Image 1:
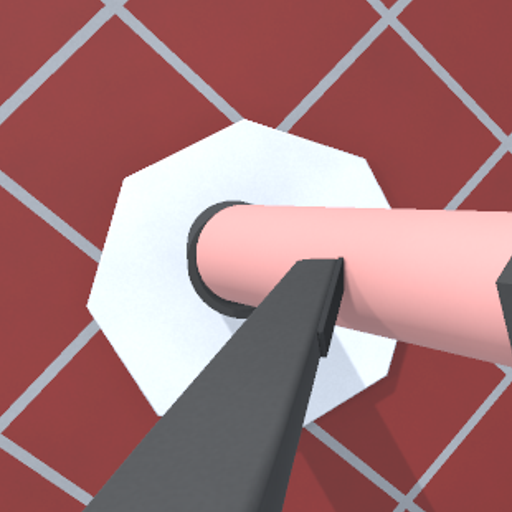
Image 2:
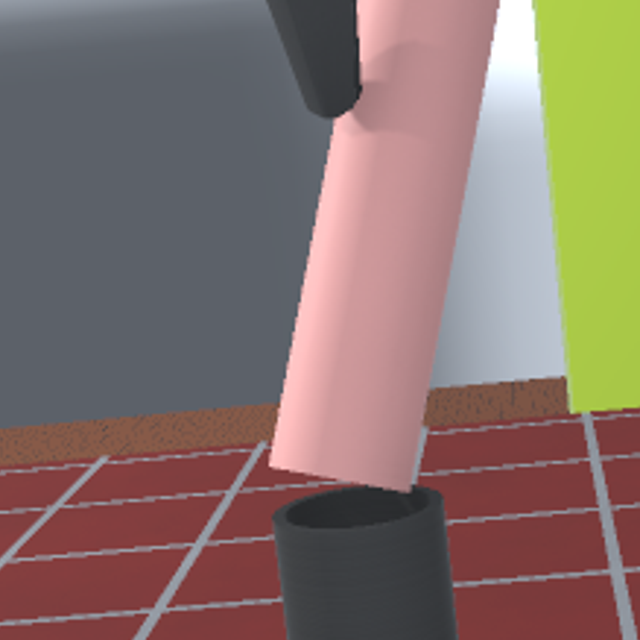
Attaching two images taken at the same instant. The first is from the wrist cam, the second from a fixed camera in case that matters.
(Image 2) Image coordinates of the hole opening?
(357, 507)
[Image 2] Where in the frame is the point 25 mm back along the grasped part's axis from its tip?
(370, 314)
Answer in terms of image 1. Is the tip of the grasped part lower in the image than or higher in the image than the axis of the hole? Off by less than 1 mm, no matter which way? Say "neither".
Higher
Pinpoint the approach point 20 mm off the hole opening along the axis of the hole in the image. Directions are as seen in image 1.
(255, 272)
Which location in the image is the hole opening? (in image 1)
(247, 262)
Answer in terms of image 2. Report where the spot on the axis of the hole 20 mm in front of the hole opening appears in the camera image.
(342, 374)
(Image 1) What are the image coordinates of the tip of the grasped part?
(243, 253)
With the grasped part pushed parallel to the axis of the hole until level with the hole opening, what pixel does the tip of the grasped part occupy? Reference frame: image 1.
(242, 252)
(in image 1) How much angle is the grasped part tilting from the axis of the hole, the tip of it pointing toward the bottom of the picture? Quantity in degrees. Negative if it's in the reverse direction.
0
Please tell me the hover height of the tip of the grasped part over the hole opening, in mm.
4
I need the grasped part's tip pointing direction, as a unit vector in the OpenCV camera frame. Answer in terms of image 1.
[-0.66, -0.07, 0.75]
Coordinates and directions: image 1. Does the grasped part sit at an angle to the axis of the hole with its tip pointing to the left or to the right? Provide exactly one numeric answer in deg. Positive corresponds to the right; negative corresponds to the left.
-22
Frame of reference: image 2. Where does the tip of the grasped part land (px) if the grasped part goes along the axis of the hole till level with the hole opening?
(342, 506)
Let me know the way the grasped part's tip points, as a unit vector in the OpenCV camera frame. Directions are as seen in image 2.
[-0.18, 0.98, -0.08]
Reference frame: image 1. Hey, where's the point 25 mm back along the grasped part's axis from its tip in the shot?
(302, 261)
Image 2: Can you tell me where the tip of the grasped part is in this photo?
(339, 479)
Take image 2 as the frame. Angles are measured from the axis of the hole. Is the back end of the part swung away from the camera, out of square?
Yes
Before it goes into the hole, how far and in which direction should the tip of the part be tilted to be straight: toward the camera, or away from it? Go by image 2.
14° away from the camera
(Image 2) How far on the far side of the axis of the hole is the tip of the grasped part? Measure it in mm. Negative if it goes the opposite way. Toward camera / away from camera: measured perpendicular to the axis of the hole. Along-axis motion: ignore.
1
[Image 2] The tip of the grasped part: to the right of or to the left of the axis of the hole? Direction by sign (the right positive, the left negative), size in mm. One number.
-2
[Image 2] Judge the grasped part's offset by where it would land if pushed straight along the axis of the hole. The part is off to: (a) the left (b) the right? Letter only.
a
